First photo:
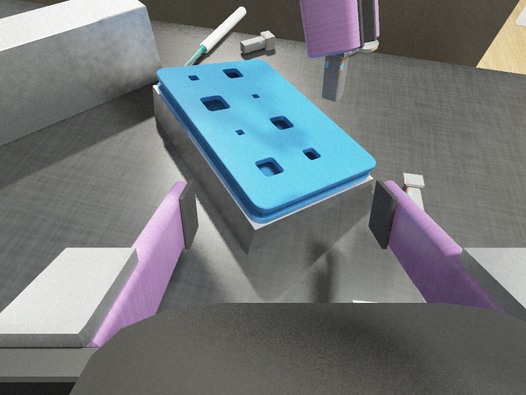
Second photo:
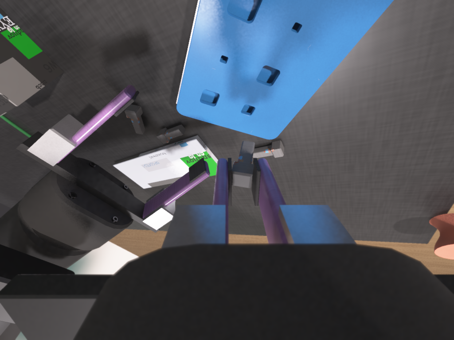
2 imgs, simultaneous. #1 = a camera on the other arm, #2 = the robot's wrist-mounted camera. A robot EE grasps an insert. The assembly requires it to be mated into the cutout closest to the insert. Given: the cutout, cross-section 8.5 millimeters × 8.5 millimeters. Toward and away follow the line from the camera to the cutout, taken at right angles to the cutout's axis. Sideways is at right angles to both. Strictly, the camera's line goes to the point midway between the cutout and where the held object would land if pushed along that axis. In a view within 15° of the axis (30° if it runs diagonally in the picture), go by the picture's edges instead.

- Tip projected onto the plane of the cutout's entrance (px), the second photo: [246, 108]
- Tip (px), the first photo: [332, 95]
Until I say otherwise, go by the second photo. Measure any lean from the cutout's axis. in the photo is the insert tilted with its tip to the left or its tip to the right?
right
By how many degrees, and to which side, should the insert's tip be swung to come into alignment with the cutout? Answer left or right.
9 degrees, left
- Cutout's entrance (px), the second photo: [247, 110]
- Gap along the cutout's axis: 35.0 mm
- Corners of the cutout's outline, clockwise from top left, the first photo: [301, 150], [312, 146], [322, 156], [310, 160]
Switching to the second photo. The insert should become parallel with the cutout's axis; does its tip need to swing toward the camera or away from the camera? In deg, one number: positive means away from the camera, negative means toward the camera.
-13
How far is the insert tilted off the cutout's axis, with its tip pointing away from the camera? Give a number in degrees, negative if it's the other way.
13
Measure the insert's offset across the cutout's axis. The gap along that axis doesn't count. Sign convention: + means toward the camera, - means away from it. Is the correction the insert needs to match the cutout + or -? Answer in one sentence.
The correction is -.
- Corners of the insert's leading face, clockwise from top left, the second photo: [242, 140], [255, 142], [253, 152], [241, 150]
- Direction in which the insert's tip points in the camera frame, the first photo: [0.07, 0.64, 0.76]
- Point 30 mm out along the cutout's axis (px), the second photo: [249, 141]
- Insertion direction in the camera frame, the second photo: [0.02, -0.83, 0.55]
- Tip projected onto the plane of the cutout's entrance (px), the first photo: [308, 152]
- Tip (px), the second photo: [248, 146]
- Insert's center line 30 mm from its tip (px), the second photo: [241, 180]
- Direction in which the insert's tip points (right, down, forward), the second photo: [0.20, -0.69, 0.70]
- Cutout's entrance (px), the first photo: [311, 153]
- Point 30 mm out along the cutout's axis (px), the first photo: [331, 105]
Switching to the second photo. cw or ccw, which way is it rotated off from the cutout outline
ccw
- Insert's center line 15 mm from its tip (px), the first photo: [336, 64]
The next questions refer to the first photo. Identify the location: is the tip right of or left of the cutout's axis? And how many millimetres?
Left, 1.6 mm
